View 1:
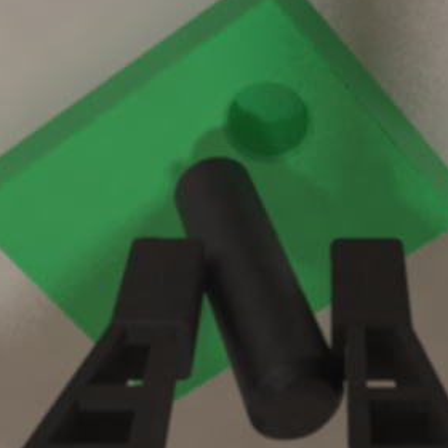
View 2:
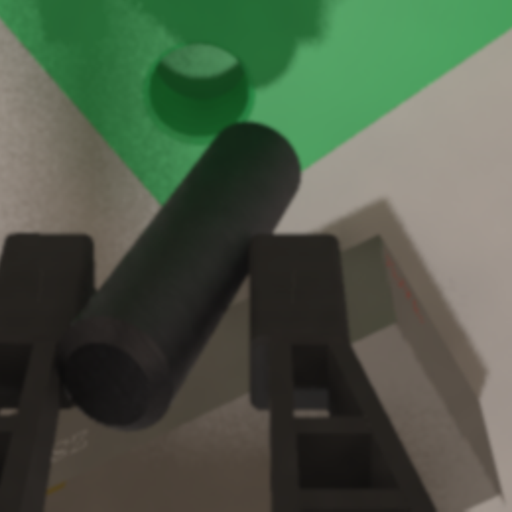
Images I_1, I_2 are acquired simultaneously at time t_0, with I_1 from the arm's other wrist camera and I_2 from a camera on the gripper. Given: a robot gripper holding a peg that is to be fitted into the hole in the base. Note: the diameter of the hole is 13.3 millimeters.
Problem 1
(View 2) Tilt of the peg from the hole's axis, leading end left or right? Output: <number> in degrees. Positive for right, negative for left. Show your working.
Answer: Leading end at x=258, y=161
30 mm back along its center line: x=167, y=294
If it were straight, that would be at x=262, y=309
The difference has a component of 94.9 px left
At about 10.09 px/mm, that's 94.9 / 10.09 = 9.4 mm
Its rear end leans asin(9.4 / 30) = 18° that way, so its leading end points right
Final answer: 18
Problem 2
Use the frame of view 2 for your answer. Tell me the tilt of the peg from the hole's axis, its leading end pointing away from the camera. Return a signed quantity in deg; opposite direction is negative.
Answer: 1
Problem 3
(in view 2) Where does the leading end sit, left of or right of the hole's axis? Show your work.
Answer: Leading end at x=258, y=161, hole at x=198, y=93
Gap along the axis ≈ 17.9 mm
Pushed straight in, it lands at x=256, y=94
Its miss has a component of 57.8 px right
Scale that way ≈ 7.64 px/mm
Offset = 57.8 / 7.64 = 7.6 mm
Final answer: right
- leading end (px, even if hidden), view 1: x=210, y=185
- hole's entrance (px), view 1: x=268, y=123
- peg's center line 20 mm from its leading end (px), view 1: x=244, y=269
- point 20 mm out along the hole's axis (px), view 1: x=261, y=193
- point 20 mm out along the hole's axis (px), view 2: x=194, y=169
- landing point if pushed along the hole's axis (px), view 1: x=221, y=122
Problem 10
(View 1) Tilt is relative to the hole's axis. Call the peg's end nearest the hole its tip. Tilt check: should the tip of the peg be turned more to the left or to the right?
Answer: right
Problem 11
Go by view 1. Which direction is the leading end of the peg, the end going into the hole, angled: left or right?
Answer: left
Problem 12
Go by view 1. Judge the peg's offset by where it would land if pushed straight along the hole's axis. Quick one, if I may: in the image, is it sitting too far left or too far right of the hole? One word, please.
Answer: left
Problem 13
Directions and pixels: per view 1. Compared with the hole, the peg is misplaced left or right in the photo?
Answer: Left
